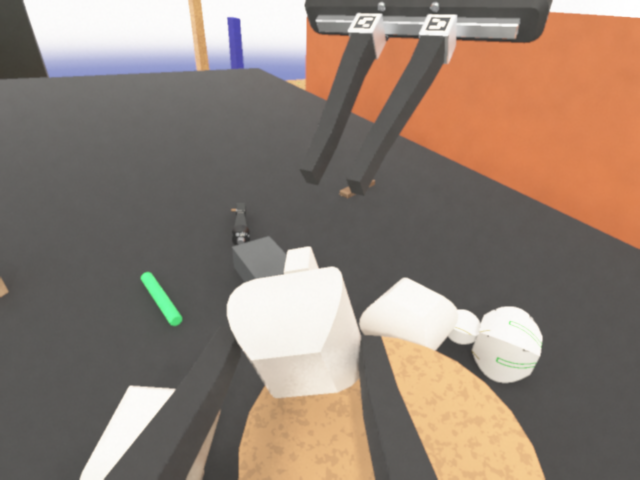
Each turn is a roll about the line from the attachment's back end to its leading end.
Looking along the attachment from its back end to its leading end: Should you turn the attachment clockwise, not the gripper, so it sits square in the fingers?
Yes
